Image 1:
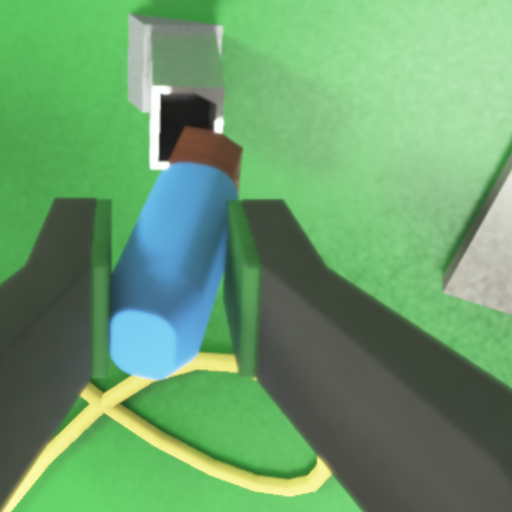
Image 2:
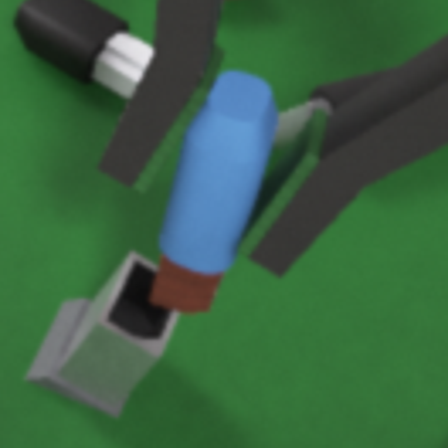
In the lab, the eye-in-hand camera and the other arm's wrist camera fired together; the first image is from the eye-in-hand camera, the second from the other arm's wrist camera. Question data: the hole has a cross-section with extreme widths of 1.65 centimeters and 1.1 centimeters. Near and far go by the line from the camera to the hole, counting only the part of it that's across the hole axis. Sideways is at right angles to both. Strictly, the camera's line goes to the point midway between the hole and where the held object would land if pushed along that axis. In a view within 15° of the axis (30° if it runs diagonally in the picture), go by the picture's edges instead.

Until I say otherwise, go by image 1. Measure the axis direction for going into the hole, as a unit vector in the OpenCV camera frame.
[-0.01, -0.54, 0.84]
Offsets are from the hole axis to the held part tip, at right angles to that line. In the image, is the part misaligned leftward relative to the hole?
No
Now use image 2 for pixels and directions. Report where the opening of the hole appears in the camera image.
(145, 303)
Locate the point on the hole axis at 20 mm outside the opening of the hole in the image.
(189, 250)
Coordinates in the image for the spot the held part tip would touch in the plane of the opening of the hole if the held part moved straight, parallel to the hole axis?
(162, 314)
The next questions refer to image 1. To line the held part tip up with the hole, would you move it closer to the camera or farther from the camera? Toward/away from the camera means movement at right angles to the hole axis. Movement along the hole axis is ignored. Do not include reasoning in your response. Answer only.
closer
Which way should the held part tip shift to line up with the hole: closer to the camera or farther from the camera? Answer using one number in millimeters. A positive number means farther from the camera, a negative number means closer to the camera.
-0.7
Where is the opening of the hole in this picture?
(186, 129)
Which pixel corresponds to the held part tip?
(211, 168)
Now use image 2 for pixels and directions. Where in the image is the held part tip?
(190, 282)
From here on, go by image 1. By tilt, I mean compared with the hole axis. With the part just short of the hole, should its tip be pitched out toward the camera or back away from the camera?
Out toward the camera
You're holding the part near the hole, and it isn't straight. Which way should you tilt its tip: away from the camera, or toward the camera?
toward
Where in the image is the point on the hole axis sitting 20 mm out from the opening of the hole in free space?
(192, 193)
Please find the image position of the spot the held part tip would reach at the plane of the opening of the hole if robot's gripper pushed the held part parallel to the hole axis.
(207, 129)
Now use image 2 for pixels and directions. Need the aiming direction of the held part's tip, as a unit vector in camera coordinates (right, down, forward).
[-0.06, 0.60, 0.80]
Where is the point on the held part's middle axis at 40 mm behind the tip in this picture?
(232, 124)
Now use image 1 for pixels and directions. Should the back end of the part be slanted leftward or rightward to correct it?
It should be slanted rightward.
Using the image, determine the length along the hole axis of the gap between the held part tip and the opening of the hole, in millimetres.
12.5 mm
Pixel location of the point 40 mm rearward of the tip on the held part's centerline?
(154, 314)
